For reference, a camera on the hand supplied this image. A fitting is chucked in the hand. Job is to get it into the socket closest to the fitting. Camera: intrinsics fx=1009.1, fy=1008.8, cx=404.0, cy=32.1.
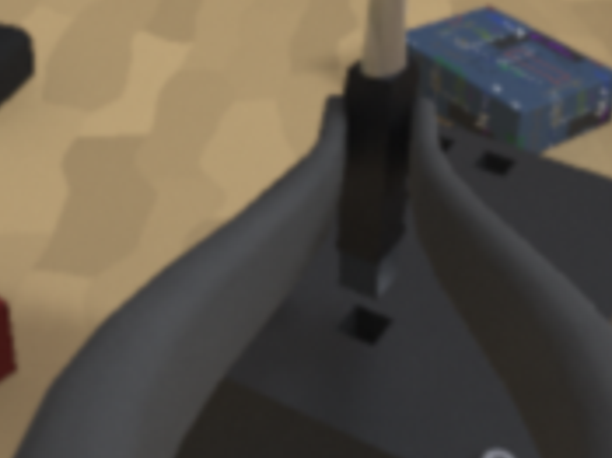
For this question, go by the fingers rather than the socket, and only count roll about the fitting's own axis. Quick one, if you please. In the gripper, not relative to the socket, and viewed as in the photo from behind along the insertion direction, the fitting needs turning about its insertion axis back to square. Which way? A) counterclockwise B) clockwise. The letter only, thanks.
A
